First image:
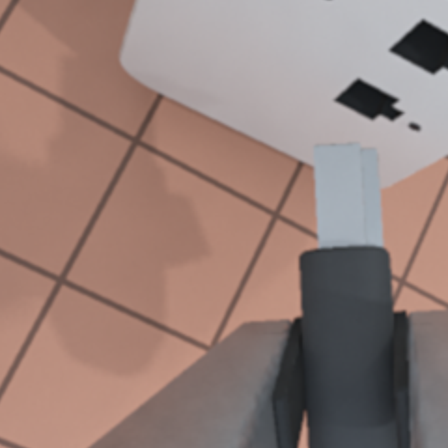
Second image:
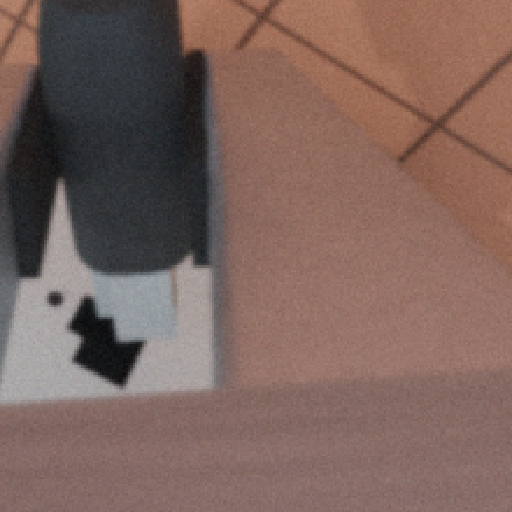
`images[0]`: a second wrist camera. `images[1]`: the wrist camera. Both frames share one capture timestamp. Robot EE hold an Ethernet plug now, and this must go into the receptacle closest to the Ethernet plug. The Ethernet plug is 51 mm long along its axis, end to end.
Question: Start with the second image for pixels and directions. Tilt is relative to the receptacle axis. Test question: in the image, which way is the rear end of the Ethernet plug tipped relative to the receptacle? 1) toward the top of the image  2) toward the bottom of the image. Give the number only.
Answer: 1
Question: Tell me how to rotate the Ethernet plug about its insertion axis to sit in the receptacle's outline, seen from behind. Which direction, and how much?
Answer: Clockwise, 23 degrees
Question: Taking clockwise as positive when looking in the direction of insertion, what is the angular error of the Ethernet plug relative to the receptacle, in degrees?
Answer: -23°
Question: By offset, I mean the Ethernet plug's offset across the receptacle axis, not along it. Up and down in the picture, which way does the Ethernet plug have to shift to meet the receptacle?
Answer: Down
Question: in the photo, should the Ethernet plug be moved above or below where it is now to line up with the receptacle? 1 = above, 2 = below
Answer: 2
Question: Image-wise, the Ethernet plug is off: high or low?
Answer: High
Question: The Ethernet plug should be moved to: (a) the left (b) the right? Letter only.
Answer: a
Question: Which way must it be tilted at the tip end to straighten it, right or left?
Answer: left
